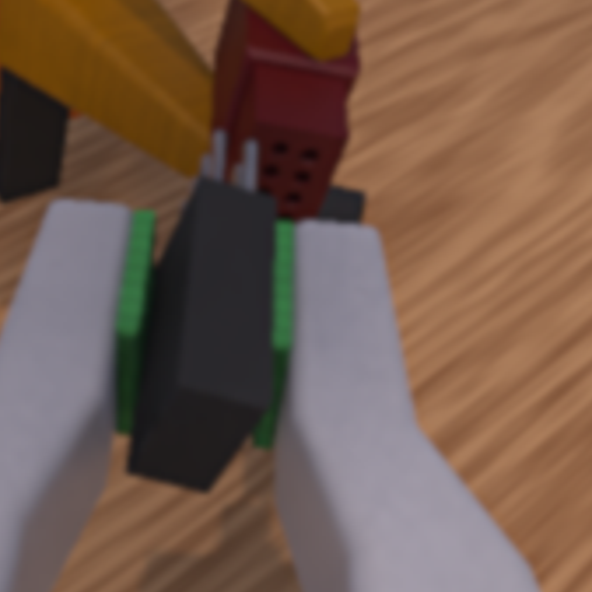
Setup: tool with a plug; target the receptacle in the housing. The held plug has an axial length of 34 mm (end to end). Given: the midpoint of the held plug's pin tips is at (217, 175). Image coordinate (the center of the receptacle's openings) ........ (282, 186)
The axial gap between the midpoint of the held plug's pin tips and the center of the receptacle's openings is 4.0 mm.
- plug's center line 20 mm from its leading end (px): (205, 317)
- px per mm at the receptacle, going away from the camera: 6.3
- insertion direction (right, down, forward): [0.04, -0.73, 0.69]
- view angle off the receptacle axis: 44°
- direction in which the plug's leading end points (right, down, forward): [0.07, -0.70, 0.71]
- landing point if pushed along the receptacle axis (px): (218, 150)
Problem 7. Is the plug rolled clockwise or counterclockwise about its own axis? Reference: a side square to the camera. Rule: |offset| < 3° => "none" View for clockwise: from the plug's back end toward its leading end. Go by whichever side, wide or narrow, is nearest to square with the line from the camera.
clockwise
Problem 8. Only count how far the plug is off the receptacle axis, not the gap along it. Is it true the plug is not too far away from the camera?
Yes
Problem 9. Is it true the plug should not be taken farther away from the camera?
No
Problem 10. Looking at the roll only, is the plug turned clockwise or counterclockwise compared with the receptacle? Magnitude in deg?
clockwise, 8°
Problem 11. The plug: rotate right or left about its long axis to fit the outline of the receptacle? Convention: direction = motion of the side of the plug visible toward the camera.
left
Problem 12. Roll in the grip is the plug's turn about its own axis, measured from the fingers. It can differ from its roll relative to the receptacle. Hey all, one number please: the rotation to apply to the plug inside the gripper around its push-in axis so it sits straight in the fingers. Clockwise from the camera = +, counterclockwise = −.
-17°
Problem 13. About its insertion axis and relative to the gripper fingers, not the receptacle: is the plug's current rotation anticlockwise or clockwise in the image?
clockwise
